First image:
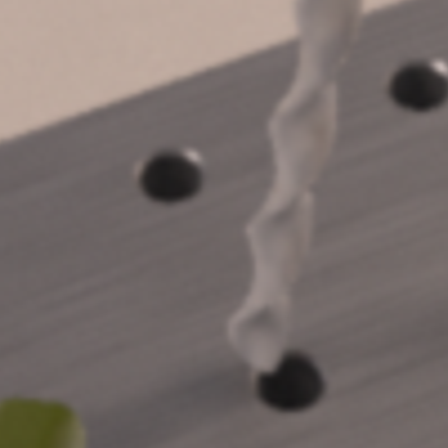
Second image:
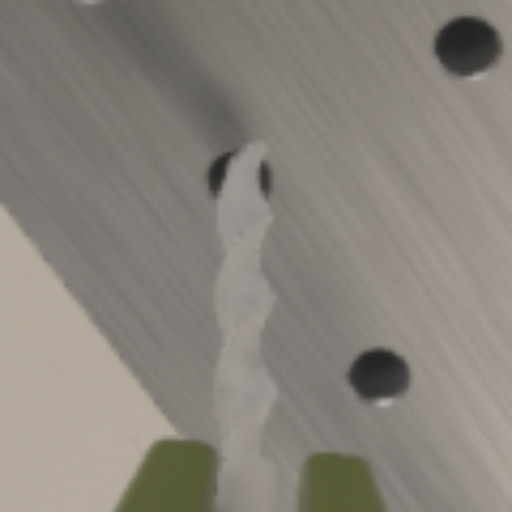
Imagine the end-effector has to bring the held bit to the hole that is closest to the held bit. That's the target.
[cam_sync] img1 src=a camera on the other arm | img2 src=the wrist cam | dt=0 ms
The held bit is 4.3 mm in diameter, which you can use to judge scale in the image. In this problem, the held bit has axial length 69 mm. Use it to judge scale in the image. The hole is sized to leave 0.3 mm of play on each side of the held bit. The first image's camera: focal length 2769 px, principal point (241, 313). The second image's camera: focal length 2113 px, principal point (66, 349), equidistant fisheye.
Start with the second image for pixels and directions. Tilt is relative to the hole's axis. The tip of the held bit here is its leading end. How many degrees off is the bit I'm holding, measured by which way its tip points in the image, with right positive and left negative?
-2.7°

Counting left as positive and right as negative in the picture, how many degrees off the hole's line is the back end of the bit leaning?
-2.7°

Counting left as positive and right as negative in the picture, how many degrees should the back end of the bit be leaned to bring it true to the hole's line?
2.7°

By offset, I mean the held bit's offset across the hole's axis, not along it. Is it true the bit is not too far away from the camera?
Yes

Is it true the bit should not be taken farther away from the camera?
No

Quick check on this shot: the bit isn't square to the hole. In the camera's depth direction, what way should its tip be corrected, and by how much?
Away from the camera, 7.8°

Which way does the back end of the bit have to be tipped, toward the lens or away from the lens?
Toward the lens

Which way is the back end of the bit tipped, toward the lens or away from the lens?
Away from the lens
